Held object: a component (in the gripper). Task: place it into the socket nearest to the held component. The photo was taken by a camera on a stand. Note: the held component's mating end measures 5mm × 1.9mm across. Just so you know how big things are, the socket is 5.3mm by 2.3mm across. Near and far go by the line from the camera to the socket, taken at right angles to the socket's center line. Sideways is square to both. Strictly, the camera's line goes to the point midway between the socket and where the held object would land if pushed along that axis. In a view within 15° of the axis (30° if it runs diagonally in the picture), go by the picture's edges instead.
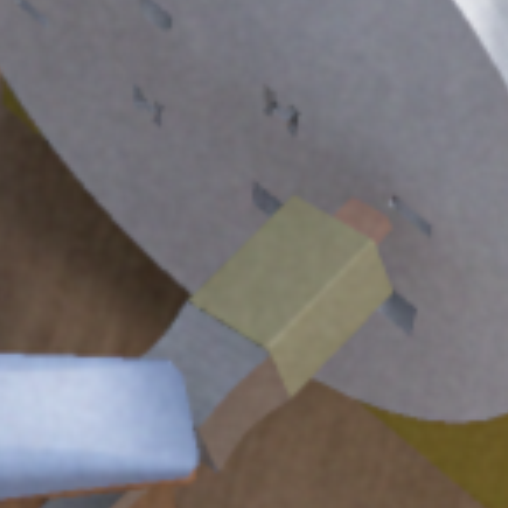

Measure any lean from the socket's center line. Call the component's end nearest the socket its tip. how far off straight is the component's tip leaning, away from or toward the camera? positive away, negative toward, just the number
-6.4°
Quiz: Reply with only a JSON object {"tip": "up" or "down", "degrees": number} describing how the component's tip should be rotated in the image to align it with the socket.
{"tip": "down", "degrees": 3.2}
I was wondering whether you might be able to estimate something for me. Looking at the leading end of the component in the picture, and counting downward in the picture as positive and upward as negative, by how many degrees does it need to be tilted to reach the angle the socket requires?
+3.2°
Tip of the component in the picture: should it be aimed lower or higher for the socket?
lower
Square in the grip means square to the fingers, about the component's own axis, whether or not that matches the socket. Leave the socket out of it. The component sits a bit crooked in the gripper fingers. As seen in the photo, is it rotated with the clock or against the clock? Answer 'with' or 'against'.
against
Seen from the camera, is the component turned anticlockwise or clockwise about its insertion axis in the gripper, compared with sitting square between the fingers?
Anticlockwise
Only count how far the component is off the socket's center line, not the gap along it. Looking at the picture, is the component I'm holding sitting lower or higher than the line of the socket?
higher
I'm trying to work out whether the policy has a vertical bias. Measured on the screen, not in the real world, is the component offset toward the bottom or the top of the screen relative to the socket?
Top
